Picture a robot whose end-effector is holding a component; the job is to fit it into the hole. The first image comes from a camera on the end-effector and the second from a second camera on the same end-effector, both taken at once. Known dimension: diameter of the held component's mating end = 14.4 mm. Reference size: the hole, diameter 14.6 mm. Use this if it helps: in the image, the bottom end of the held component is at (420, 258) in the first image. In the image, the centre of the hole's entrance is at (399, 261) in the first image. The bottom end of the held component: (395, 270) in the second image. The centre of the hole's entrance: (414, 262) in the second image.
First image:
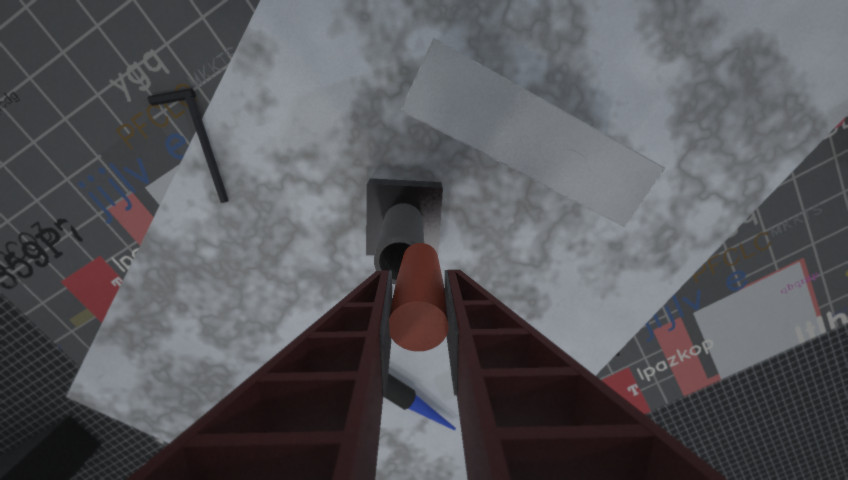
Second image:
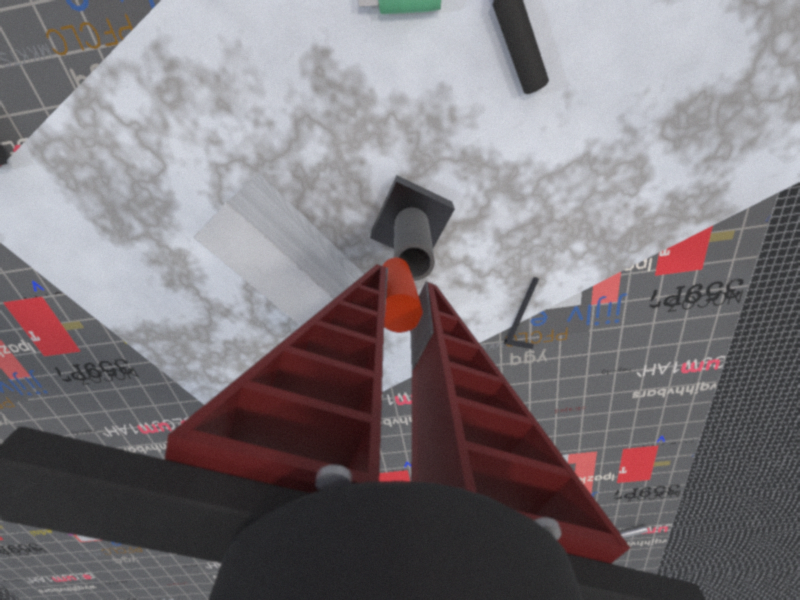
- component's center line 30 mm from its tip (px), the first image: (418, 308)
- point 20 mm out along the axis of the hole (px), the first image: (397, 286)
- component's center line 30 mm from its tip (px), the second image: (399, 302)
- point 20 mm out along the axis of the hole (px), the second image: (415, 284)
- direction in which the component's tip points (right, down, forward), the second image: [-0.06, -0.45, 0.89]
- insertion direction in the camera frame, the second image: [0.00, -0.51, 0.86]
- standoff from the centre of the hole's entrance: 6.5 mm
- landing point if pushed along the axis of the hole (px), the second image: (395, 263)
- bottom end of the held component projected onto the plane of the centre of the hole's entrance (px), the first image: (420, 251)
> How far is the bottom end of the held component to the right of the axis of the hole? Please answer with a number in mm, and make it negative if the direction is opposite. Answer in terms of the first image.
7.2
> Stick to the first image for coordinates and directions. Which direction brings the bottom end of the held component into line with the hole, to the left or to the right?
left
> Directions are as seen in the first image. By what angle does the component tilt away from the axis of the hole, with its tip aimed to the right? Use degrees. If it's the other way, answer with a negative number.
1
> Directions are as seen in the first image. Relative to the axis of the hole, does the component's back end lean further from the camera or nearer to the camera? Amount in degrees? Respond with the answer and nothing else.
further, 5 degrees
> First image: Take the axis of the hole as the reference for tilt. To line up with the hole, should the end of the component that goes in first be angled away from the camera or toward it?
away
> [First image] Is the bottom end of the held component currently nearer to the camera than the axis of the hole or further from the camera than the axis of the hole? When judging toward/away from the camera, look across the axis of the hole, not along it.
nearer
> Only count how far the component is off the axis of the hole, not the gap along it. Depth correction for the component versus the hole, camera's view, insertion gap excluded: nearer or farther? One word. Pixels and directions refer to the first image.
farther
